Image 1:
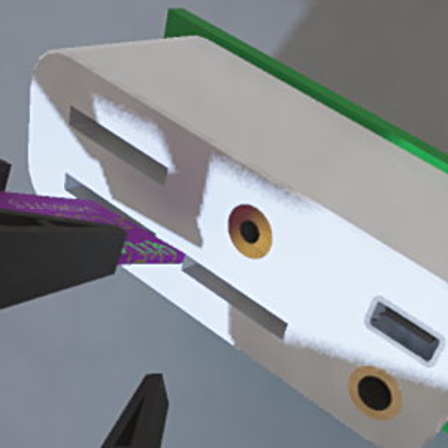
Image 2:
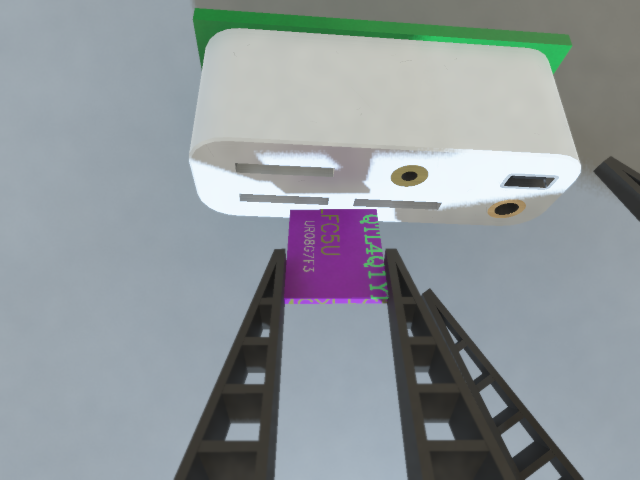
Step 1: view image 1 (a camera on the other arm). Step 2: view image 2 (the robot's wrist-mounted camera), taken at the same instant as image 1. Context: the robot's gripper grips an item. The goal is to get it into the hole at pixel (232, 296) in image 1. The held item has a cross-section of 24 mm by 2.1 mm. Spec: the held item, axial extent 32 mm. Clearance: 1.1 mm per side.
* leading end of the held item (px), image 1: (136, 231)
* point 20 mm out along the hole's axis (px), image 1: (158, 335)
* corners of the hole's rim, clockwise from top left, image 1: (184, 252), (288, 323), (282, 340), (180, 270)
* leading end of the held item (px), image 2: (333, 211)
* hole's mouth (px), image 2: (397, 204)
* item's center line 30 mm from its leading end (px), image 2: (336, 294)
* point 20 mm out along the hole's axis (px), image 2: (402, 265)
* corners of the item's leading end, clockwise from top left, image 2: (290, 208), (376, 208), (376, 214), (290, 214)
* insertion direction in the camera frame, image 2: [0.00, -0.89, 0.46]
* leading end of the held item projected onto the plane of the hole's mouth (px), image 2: (332, 191)
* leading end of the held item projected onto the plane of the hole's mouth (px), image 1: (161, 222)
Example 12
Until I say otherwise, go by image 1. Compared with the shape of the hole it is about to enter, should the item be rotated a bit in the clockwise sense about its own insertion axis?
Yes
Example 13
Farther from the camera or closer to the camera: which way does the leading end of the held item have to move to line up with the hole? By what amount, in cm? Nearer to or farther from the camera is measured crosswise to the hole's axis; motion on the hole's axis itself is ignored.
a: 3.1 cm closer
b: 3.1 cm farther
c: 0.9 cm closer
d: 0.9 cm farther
c
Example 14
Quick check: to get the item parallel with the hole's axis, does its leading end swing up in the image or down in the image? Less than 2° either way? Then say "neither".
up
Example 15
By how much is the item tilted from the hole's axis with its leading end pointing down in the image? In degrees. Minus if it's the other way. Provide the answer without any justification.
+13.6
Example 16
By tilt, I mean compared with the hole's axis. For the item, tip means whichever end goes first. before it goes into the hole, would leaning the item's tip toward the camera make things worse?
no
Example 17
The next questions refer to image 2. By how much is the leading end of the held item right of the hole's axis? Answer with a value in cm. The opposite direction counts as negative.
-1.8
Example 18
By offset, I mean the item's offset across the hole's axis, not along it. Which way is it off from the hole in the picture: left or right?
Left
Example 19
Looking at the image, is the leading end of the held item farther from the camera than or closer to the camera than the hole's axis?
closer
